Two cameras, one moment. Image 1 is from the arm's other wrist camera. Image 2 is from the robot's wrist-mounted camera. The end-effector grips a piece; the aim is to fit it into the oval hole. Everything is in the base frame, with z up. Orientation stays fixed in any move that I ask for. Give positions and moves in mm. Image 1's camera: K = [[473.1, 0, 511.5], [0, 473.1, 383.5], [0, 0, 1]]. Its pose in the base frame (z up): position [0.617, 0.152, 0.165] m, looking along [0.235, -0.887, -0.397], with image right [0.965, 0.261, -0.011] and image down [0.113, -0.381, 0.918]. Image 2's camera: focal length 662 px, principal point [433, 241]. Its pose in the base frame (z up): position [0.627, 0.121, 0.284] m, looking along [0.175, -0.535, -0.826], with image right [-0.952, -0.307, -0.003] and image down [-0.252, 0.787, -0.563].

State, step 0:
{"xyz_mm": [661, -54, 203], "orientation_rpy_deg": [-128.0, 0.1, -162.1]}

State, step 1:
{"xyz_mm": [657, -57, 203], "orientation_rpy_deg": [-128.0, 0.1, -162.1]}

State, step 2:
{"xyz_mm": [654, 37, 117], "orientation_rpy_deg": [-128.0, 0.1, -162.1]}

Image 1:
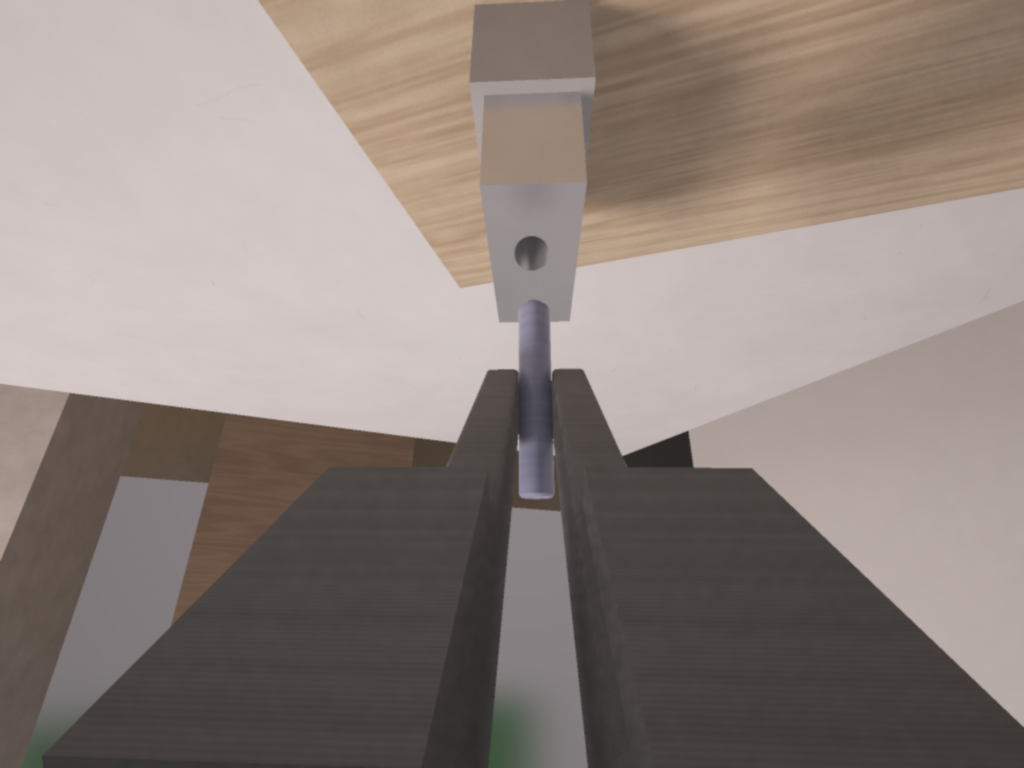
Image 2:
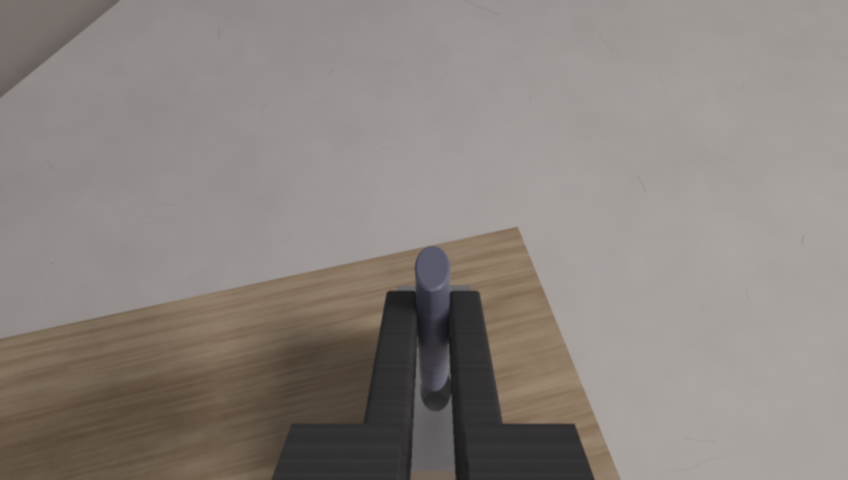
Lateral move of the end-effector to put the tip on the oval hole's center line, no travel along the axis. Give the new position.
[654, 34, 117]
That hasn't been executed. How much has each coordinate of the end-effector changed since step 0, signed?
[-7, 91, -86]
